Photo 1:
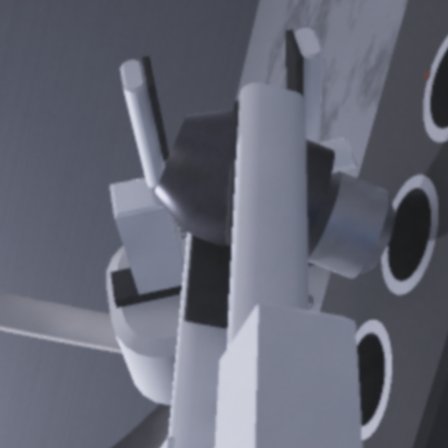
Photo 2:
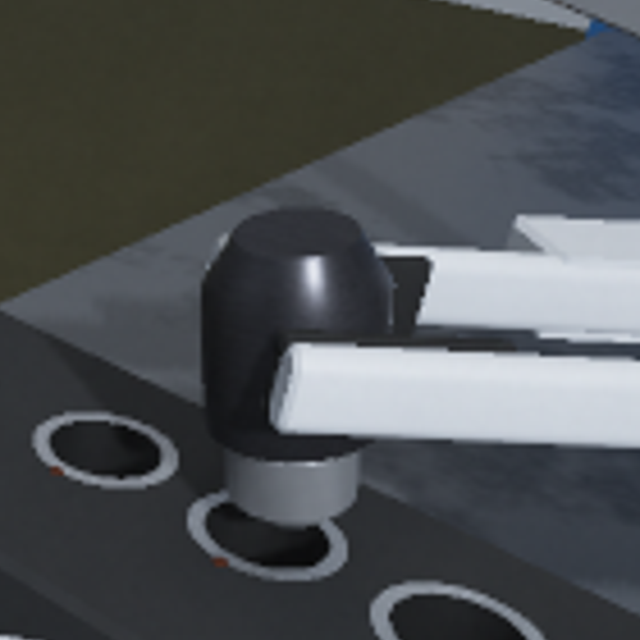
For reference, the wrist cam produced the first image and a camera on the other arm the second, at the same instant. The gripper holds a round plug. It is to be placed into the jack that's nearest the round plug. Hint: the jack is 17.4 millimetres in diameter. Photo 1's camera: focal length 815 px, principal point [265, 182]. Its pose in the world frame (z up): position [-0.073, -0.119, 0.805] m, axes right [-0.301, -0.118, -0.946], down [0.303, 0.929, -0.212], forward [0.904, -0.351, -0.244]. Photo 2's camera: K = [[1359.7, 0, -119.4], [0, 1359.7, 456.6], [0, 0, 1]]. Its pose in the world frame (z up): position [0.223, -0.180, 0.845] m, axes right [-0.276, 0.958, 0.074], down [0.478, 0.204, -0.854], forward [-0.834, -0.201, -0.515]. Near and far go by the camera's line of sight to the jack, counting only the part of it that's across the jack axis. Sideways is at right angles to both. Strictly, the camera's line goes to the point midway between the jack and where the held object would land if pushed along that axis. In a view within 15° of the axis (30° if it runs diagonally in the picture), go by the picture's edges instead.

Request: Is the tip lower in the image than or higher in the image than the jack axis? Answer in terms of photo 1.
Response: lower
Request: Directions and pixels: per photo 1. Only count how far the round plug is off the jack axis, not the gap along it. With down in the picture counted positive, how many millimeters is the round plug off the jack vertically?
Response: 1.8 mm
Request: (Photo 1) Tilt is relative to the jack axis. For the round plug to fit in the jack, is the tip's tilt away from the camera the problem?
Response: No
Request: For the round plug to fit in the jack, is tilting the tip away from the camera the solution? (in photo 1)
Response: Yes
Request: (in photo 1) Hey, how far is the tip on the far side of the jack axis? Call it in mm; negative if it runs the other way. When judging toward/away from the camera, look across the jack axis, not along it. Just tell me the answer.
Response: -0.9
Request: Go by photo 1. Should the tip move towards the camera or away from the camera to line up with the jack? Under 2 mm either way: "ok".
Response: ok
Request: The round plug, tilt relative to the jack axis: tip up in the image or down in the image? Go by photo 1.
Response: down
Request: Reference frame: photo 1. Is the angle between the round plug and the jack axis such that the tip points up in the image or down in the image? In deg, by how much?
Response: down, 9°
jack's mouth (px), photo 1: [408, 234]
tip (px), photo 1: [380, 238]
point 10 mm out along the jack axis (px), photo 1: [357, 223]
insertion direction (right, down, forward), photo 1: [0.95, 0.21, 0.24]
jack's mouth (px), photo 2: [266, 533]
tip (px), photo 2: [290, 502]
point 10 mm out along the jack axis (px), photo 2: [283, 472]
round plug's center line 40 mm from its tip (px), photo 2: [296, 232]
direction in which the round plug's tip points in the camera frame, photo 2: [0.14, 0.84, 0.53]
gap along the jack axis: 5.5 mm
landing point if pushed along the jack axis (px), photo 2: [281, 535]
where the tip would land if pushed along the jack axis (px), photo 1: [408, 244]
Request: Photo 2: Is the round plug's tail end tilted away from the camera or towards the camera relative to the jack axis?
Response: towards
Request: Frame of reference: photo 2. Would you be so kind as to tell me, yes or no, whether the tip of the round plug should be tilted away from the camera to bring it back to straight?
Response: No
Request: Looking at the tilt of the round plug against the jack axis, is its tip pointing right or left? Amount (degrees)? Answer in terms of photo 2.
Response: right, 11°
